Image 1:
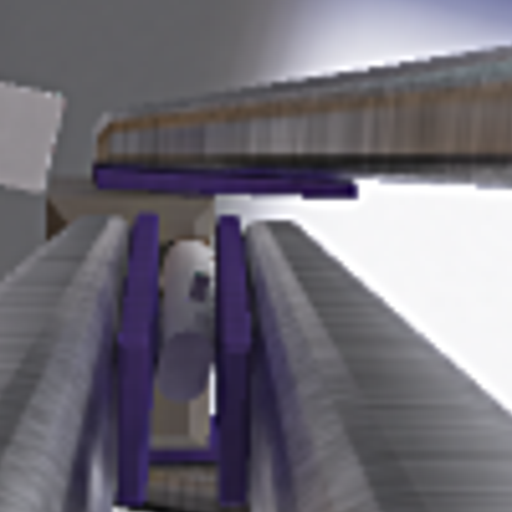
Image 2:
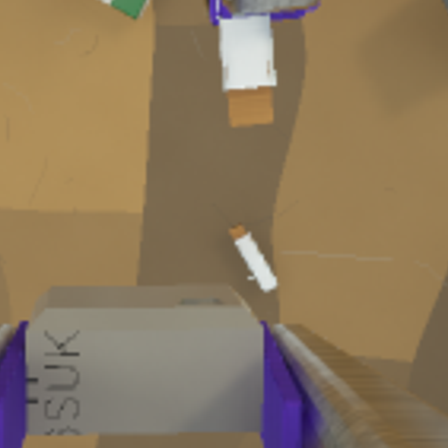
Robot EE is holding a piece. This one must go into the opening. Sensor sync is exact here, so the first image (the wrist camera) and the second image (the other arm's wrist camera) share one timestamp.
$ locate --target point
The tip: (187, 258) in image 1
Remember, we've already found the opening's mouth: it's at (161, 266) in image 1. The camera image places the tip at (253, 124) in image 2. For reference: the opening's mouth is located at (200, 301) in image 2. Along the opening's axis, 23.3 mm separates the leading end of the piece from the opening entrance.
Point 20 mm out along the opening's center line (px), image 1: (163, 311)
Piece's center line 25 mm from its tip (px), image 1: (185, 353)
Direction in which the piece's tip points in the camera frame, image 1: [-0.01, -0.25, 0.97]
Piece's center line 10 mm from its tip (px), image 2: (246, 45)
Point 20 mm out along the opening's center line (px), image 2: (201, 150)
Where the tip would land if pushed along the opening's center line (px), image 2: (250, 303)
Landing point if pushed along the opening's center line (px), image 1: (180, 212)
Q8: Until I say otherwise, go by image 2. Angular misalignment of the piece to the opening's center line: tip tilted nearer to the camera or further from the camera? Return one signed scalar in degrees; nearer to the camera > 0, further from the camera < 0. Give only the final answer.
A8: 1.2
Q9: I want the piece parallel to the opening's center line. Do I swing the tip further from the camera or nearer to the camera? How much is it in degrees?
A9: Further, 1.2°
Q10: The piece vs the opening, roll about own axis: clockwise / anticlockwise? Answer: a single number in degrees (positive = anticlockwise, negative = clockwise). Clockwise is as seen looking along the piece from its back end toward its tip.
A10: -14.5
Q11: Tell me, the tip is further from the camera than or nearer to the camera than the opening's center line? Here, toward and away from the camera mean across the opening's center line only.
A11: Nearer
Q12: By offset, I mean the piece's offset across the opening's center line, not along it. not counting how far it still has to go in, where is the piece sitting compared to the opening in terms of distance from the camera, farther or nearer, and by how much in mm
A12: nearer, 1.2 mm
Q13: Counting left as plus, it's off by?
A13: -6.5 mm
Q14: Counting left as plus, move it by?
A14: 6.5 mm
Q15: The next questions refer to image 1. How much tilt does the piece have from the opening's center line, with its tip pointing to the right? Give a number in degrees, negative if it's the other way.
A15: 2.1
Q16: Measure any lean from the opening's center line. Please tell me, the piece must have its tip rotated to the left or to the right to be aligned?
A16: To the left.
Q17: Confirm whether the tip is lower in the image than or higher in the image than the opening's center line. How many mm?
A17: Higher, 6.2 mm
